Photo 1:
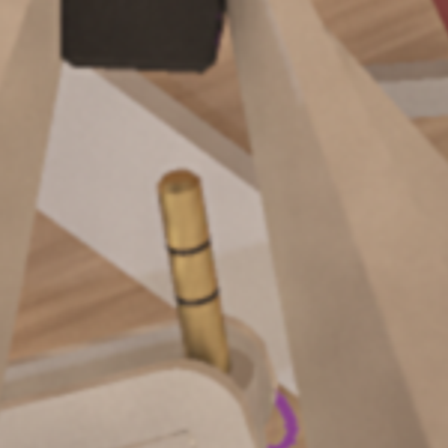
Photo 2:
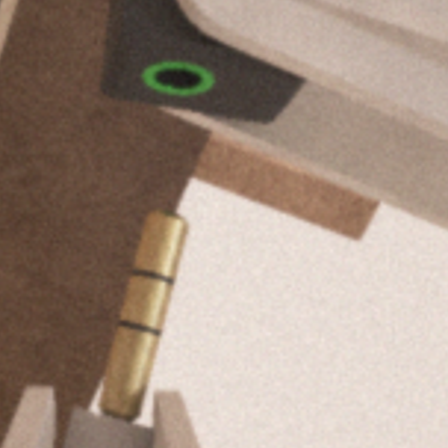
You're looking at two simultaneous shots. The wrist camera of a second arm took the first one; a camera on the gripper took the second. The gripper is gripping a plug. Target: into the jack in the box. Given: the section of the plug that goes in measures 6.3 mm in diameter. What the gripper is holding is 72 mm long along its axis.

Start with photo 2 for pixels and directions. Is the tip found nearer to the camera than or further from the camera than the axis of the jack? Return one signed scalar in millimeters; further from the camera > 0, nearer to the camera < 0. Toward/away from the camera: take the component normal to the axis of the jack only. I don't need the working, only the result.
6.5
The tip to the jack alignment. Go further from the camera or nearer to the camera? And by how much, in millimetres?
6.5 mm nearer
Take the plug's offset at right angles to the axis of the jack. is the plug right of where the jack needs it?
yes
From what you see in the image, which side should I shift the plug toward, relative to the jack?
The left
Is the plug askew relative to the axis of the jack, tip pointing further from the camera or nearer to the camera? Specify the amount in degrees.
8 degrees nearer
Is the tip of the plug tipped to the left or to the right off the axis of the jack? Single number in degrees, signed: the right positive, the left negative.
9
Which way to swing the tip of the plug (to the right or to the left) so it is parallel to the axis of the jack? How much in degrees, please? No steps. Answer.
9 degrees left
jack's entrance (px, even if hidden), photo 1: (136, 41)
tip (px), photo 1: (177, 176)
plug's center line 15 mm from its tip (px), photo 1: (194, 276)
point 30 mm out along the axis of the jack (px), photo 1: (132, 253)
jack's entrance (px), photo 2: (178, 78)
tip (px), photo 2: (170, 214)
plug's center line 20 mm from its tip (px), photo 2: (135, 349)
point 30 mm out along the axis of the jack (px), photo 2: (158, 282)
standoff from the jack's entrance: 18.0 mm
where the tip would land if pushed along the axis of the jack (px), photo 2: (181, 98)
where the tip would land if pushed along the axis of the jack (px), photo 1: (180, 46)
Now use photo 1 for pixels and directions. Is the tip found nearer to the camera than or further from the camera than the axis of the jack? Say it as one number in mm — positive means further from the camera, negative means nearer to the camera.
-2.5
